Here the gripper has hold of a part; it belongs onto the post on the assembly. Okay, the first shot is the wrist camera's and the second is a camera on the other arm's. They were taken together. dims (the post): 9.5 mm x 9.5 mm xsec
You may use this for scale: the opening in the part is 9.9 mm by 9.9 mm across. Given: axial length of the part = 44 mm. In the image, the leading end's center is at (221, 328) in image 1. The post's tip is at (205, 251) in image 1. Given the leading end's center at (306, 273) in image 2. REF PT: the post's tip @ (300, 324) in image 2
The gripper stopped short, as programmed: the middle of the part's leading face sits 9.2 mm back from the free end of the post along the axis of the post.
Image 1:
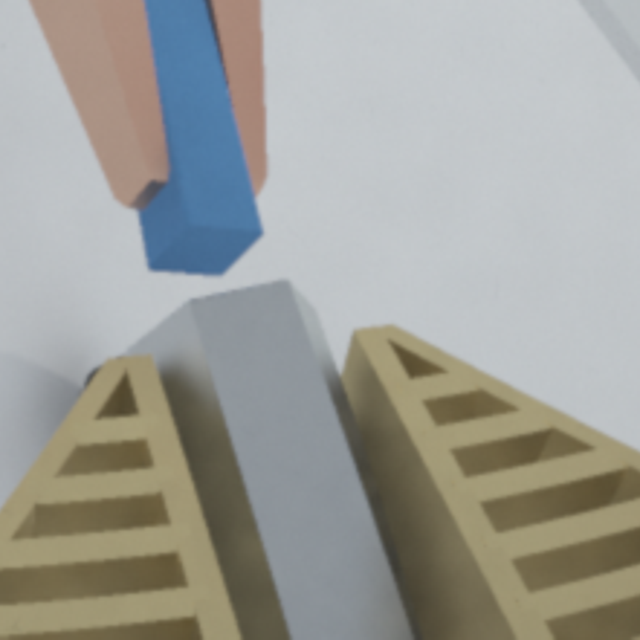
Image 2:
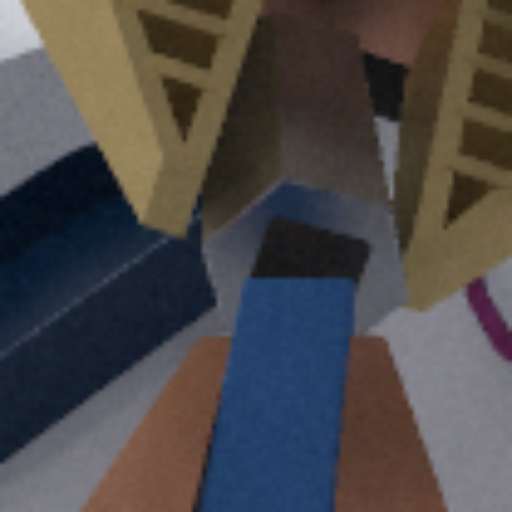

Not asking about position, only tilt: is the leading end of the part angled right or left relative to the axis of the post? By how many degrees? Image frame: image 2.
right, 6°
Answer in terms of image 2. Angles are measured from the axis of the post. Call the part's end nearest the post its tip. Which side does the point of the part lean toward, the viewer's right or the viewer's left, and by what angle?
The viewer's right, 6°
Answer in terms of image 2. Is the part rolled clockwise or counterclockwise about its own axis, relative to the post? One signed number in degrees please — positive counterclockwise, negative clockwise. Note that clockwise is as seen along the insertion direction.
20
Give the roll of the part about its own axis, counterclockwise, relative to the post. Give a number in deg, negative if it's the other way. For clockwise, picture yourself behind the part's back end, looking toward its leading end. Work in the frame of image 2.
20
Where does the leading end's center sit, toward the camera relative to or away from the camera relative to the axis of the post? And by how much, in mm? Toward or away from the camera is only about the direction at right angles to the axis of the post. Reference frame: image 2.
0.0 mm
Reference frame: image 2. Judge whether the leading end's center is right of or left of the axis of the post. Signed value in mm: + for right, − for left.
0.0
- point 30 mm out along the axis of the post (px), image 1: (259, 517)
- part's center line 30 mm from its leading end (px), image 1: (308, 601)
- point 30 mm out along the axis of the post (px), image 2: (319, 178)
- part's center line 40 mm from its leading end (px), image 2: (292, 101)
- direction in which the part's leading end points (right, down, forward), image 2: [0.13, 0.53, -0.84]
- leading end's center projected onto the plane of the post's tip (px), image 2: (300, 324)
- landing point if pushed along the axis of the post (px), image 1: (205, 251)
